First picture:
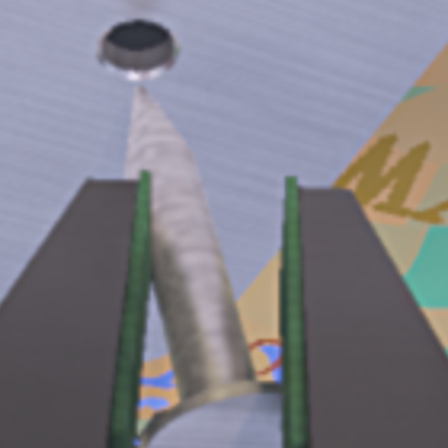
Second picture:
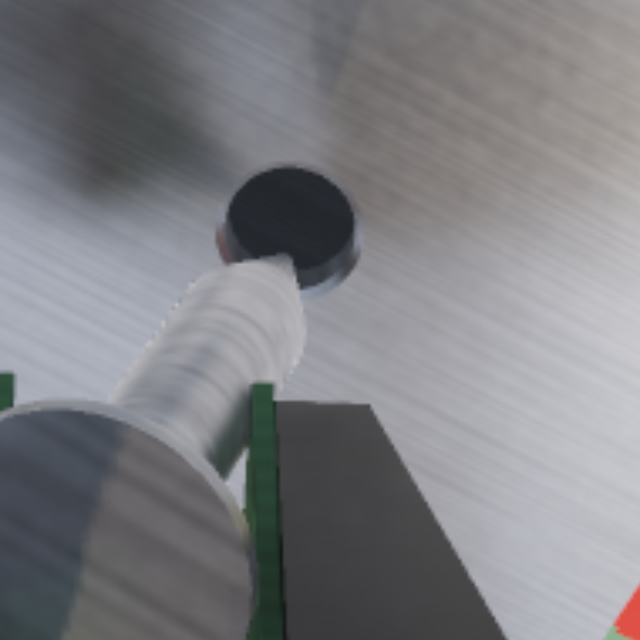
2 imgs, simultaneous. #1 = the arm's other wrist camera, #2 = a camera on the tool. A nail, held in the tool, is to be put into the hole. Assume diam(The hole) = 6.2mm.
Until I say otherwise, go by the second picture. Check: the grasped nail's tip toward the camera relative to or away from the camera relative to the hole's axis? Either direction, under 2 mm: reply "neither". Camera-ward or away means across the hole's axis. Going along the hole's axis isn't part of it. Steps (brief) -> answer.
The second picture: tip at (283, 262), hole at (289, 232)
The first picture: tip at (139, 89), hole at (138, 50)
Let g be the gap along the axis, d the offset away from the second picture's camera, and s the offset to the right in the second picture
s ≈ 0.0 mm
In the second picture it looks 1.4 mm out along the axis: 0.35 g + 0.94 d = 1.4
In the first picture it looks 3.1 mm out along the axis: 0.7 g - 0.71 d - 0.07 s = 3.1
Solving: g = 4.3 mm, d = -0.1 mm
Final answer: neither
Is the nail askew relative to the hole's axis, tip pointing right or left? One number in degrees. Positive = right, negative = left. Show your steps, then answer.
Tip at (283, 262)
30 mm back along its center line: (103, 536)
If it were straight, that would be at (238, 562)
The difference has a component of 137.7 px left
At about 28.26 px/mm, that's 137.7 / 28.26 = 4.9 mm
Its tail end leans asin(4.9 / 30) = 9° that way, so its tip points right
Final answer: 9
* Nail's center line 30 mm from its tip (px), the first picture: (222, 404)
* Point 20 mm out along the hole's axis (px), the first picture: (144, 240)
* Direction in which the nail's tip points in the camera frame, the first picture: [-0.22, -0.70, 0.68]
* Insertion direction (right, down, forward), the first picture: [-0.06, -0.71, 0.70]
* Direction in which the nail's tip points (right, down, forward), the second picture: [0.27, -0.30, 0.91]
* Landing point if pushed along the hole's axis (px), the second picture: (288, 229)
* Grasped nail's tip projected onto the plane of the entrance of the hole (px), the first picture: (138, 51)
